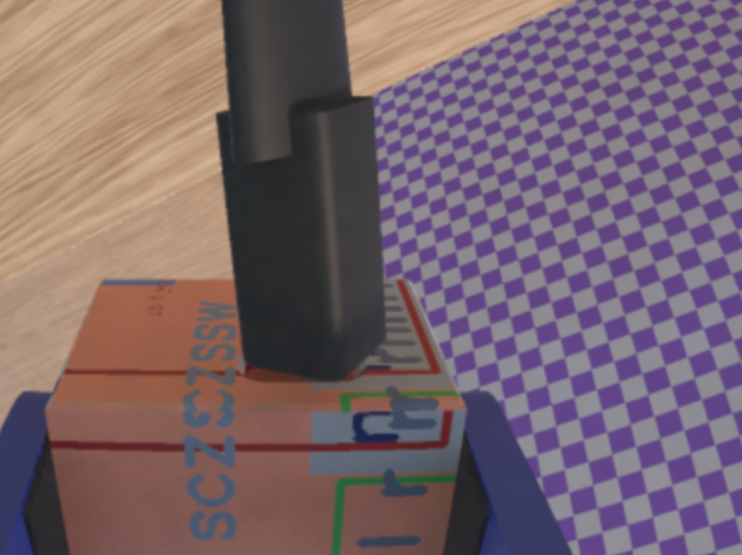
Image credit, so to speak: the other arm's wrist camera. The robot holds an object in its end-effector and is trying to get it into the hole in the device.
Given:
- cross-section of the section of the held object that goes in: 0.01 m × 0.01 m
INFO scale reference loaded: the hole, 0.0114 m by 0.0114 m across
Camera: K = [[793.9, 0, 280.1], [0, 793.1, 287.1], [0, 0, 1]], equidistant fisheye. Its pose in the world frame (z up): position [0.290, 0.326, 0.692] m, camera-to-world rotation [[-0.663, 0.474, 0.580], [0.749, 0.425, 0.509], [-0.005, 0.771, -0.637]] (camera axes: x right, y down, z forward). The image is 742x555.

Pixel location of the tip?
(316, 351)
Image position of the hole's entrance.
(300, 350)
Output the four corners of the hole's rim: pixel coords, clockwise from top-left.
(244, 325), (350, 325), (363, 378), (243, 379)
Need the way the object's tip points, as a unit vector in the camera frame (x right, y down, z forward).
[0.09, 0.94, 0.34]
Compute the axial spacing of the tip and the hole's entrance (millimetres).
6 mm
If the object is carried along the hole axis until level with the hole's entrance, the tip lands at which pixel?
(314, 405)
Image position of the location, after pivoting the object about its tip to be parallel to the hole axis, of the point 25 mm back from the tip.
(325, 57)
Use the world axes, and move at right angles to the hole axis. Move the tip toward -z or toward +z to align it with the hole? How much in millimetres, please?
-z, 9 mm
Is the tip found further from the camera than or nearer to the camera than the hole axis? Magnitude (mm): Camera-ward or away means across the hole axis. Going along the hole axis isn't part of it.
Nearer, 10 mm
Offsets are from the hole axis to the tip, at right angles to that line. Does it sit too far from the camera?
No.
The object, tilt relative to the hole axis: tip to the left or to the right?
Right
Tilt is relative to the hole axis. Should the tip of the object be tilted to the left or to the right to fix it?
The tip should be tilted to the left.
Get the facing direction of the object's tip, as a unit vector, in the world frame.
[0.58, 0.64, 0.51]
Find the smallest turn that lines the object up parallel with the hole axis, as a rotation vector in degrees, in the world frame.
[-1, 5, -5]
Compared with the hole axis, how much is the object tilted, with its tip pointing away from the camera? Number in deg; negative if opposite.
-3.7
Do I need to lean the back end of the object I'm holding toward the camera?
Yes.
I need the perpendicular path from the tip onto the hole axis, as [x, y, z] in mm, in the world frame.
[4.1, 2.3, -9.3]
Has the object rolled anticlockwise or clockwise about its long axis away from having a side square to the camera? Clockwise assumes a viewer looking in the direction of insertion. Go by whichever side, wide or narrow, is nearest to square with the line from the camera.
Clockwise
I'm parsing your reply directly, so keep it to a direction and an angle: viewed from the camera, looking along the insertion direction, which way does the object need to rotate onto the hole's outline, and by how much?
counterclockwise 33.0°
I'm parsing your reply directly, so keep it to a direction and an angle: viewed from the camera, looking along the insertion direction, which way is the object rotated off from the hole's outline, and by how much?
clockwise 33.0°
